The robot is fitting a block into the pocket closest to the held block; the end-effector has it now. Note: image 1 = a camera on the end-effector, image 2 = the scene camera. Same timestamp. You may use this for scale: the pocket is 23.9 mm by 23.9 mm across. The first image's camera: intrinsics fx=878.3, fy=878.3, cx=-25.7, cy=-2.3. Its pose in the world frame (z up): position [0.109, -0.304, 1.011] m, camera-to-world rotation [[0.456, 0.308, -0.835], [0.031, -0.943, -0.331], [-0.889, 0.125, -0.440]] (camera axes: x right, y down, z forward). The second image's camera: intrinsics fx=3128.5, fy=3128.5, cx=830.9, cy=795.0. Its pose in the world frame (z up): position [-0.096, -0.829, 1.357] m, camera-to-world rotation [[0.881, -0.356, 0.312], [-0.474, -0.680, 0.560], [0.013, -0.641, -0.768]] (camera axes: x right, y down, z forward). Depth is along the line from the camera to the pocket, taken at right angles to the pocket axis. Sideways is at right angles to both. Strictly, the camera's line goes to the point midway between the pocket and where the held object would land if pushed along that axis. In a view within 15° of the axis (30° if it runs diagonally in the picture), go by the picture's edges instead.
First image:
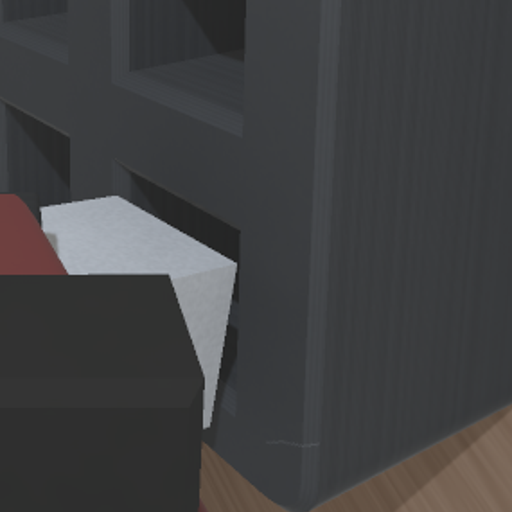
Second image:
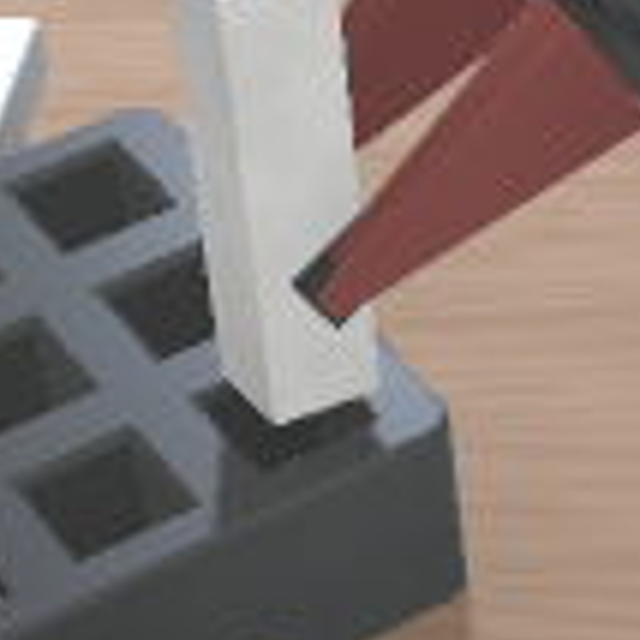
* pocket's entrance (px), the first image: (169, 277)
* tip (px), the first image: (160, 303)
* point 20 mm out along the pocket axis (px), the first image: (52, 317)
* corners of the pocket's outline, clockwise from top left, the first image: (119, 173), (229, 234), (225, 396), (120, 313)
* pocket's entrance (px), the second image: (283, 408)
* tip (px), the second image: (301, 380)
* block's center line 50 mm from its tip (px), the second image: (271, 150)
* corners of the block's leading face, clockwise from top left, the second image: (222, 372), (325, 337), (380, 388), (275, 425)
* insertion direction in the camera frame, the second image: [-0.01, 0.64, 0.77]
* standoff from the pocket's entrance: 5.1 mm
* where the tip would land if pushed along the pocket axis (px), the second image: (304, 400)
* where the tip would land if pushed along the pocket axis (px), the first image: (189, 293)
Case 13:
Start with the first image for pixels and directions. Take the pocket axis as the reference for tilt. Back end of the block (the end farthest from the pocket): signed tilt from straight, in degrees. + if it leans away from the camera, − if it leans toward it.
-9.3°
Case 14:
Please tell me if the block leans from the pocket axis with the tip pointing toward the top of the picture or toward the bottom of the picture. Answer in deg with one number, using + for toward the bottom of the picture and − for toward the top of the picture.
3.5
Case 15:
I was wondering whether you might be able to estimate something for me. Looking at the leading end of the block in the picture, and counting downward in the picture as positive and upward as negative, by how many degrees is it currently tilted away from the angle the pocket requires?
+3.5°
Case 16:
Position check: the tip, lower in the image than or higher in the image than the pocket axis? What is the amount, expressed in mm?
lower, 2.9 mm
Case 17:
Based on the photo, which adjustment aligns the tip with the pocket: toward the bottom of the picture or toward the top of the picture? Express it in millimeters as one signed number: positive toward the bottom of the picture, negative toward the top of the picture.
-2.9
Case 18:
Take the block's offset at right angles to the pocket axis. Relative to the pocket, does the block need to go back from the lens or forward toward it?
Back from the lens, 3.3 mm.
